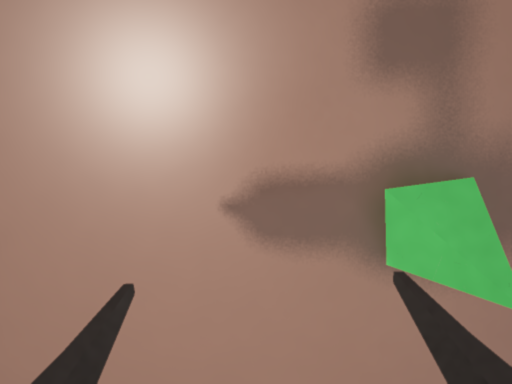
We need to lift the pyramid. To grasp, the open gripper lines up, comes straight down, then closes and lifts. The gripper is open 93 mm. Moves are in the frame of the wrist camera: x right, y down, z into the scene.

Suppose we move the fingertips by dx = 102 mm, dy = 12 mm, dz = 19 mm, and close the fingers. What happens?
It's held firmly, and lifts cleanly.

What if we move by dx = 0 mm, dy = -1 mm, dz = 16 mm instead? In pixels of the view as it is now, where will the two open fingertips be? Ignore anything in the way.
(147, 275) and (378, 265)

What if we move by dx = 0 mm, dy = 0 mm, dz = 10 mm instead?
(142, 280) and (383, 270)
